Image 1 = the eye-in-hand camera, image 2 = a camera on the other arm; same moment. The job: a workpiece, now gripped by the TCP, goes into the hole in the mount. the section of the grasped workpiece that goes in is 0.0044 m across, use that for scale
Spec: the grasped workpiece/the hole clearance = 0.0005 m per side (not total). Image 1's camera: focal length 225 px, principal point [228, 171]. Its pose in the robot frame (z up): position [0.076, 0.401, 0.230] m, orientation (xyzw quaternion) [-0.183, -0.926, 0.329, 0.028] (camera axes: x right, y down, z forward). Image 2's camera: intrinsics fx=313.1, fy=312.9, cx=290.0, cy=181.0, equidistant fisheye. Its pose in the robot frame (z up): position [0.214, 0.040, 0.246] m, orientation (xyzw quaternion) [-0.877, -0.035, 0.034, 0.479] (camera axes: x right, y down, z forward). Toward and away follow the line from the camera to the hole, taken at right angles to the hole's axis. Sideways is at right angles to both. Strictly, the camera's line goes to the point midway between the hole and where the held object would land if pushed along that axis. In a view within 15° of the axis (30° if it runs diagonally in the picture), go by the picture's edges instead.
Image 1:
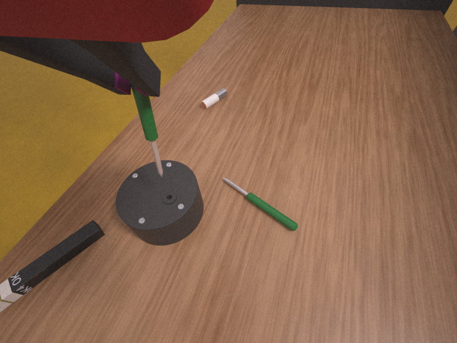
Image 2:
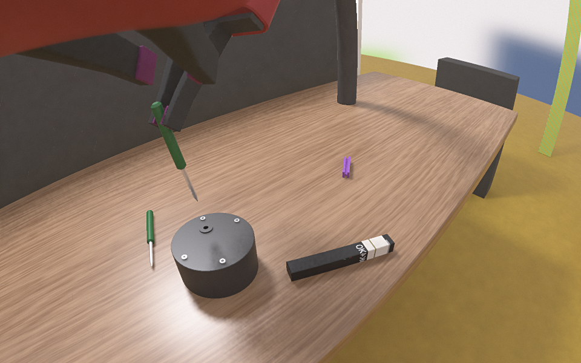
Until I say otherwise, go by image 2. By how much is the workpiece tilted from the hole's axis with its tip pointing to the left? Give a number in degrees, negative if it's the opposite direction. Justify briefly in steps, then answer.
Tip at [197, 201]
50 mm back along its center line: [178, 158]
If it were straight, that would be at [187, 155]
The difference has a component of 9.7 px to the left
At about 1.12 px/mm, that's 9.7 / 1.12 = 8.7 mm
Its top leans asin(8.7 / 50) = 10° that way, so its tip points to the right
Answer: -10
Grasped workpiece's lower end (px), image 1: [161, 177]
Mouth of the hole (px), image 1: [169, 197]
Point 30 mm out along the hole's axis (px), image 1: [160, 179]
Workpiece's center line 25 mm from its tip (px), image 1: [156, 154]
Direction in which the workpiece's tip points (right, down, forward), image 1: [-0.02, 0.73, 0.68]
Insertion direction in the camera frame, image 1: [0.07, 0.62, 0.78]
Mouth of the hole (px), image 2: [205, 227]
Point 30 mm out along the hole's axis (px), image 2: [200, 203]
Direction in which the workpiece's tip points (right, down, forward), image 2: [0.17, 0.78, 0.61]
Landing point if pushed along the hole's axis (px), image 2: [203, 227]
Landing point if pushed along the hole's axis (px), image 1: [171, 196]
